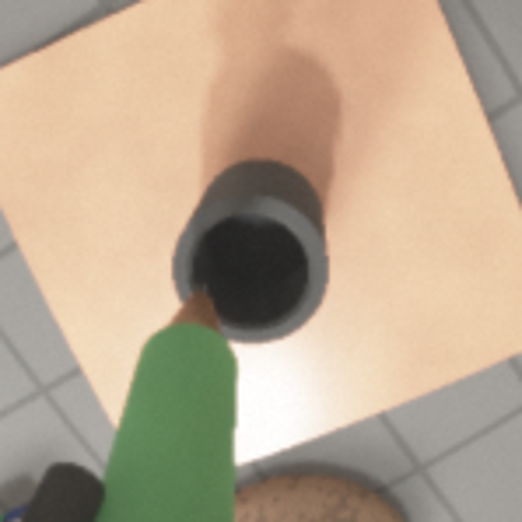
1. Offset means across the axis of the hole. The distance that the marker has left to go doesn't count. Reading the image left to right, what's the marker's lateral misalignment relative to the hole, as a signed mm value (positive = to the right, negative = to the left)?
-9.0 mm
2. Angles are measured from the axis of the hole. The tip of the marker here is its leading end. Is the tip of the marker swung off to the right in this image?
No.
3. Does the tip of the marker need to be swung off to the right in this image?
Yes.
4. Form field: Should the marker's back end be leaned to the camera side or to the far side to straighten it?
The back end should be leaned 2.2° to the camera side.
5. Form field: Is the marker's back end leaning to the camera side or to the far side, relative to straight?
The back end leans 2.2° to the far side.
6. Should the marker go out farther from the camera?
No
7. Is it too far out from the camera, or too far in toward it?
Too far out from the camera, 5.9 mm.
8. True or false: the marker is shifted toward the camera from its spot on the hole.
False
